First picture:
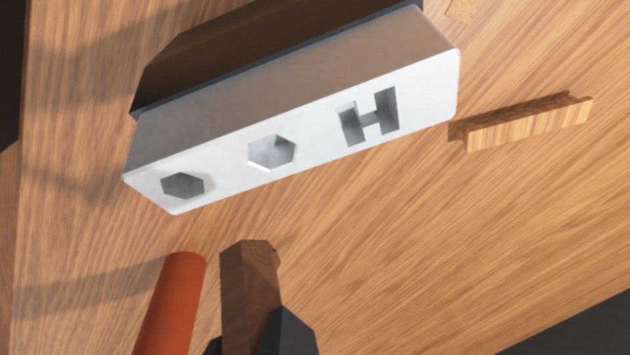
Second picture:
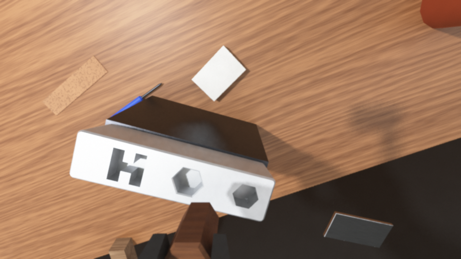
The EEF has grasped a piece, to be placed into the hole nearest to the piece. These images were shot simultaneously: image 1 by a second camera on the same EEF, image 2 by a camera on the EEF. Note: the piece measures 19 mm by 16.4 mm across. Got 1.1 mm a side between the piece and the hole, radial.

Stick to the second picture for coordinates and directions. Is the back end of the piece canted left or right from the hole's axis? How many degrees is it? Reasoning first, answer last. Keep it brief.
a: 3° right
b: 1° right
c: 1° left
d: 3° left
Tip at [201, 216]
30 mm back along its center line: [189, 255]
If it were straight, that would be at [194, 257]
The difference has a component of 4.7 px left
At about 2.6 px/mm, that's 4.7 / 2.6 = 1.8 mm
Its back end leans asin(1.8 / 30) = 3° that way, so its tip points right
Answer: d

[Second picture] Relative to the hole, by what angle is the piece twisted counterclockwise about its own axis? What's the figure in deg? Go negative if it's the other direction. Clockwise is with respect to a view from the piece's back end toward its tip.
16

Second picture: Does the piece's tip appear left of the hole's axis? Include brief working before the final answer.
Tip at [201, 216], hole at [187, 182]
Gap along the axis ≈ 39.7 mm
Pushed straight in, it lands at [205, 186]
Its miss has a component of 18.6 px right
Scale that way ≈ 1.43 px/mm
Offset = 18.6 / 1.43 = 13.0 mm
Answer: no
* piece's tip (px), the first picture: [247, 250]
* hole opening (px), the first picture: [272, 154]
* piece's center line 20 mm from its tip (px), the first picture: [253, 310]
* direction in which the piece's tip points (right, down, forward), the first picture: [-0.24, -0.74, 0.63]
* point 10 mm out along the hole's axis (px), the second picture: [185, 188]
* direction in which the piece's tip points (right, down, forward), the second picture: [0.00, -0.11, 0.99]
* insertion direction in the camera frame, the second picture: [-0.06, -0.13, 0.99]
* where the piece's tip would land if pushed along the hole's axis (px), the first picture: [244, 165]

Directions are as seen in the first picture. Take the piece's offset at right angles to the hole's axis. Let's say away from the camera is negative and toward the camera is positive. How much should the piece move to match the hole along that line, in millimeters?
+5.6 mm
